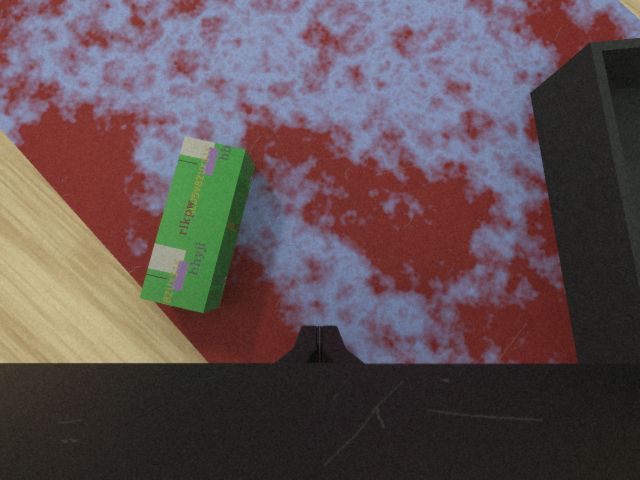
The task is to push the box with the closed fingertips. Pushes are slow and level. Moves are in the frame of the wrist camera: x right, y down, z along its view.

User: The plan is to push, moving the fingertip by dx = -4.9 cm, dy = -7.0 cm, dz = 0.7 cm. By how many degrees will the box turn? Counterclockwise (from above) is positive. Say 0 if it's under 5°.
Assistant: 19

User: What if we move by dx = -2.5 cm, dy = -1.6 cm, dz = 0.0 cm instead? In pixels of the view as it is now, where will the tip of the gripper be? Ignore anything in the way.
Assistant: (264, 304)
